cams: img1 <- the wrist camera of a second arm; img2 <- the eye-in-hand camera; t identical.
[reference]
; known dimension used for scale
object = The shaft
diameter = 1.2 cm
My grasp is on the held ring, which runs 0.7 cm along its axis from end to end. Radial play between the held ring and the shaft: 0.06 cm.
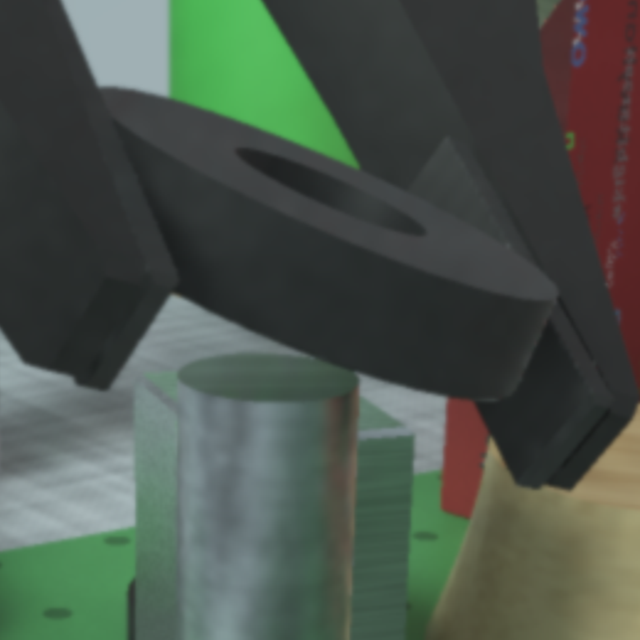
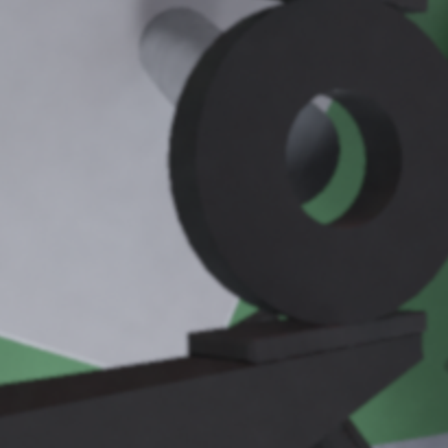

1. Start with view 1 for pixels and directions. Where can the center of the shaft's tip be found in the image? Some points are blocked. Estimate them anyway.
[269, 377]
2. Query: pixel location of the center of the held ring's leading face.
[290, 292]
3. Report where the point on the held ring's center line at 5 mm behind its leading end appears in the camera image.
[319, 220]
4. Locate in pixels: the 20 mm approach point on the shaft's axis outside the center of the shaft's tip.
[276, 62]
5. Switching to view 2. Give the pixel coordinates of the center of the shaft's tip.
[288, 155]
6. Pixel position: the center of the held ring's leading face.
[309, 160]
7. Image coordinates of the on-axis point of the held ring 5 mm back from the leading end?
[335, 159]
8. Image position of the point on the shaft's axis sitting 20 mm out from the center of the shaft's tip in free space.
[357, 221]
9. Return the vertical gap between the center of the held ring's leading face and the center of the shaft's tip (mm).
5.6 mm
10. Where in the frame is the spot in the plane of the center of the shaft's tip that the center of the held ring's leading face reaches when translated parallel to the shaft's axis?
[292, 144]
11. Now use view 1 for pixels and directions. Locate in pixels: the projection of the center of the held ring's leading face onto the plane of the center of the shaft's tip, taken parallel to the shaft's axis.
[288, 376]
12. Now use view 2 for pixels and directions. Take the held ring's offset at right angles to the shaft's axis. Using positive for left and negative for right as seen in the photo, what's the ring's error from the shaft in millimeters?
-0.6 mm
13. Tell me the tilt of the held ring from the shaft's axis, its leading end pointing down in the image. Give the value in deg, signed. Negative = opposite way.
15
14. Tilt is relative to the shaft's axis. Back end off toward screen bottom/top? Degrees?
Toward screen top, 15°
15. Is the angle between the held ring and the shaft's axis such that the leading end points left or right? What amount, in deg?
left, 14°
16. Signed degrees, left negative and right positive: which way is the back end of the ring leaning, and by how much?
+14°
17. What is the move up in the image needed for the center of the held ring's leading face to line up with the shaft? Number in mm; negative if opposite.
-1.1
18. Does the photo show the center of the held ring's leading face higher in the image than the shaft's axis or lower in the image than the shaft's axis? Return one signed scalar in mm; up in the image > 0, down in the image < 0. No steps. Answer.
1.1
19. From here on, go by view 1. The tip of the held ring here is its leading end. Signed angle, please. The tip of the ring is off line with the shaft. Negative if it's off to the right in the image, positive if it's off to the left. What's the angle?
20°
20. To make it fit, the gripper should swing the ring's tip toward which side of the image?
Right
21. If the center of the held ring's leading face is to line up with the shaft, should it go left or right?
left
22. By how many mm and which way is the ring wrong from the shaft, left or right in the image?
1.2 mm right
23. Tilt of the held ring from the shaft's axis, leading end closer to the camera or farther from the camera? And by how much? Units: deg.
closer, 1°
